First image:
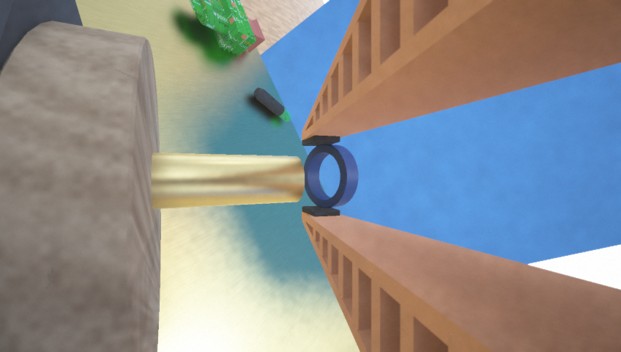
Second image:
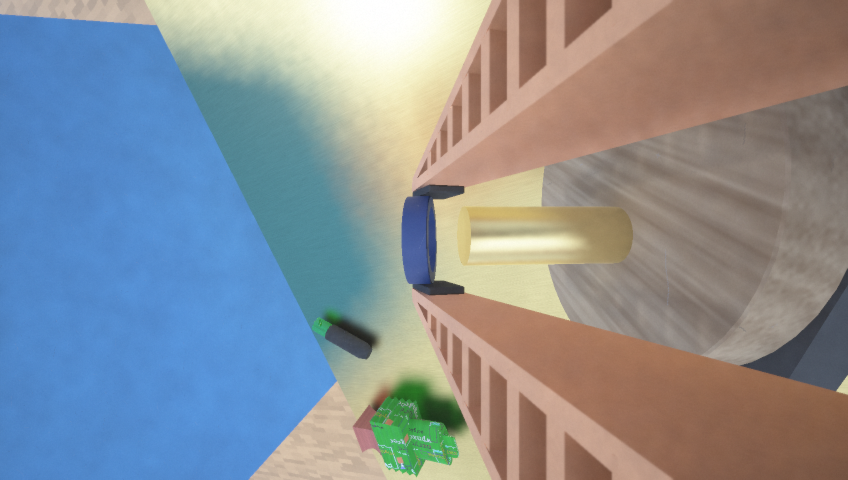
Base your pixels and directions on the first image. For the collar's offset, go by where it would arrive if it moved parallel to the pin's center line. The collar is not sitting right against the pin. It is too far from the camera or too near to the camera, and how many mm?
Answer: Too near to the camera, by 5 mm.

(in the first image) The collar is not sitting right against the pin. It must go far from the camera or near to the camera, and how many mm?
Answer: Far from the camera, by 5 mm.

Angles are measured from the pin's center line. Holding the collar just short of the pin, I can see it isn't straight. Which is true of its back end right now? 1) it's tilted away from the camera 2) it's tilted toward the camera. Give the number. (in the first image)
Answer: 1

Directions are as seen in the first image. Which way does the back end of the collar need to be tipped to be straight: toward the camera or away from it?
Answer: The back end needs to be tipped toward the camera.

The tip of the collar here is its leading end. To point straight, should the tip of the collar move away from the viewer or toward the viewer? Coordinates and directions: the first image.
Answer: away

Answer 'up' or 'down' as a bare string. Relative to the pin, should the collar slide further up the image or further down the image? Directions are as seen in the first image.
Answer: down
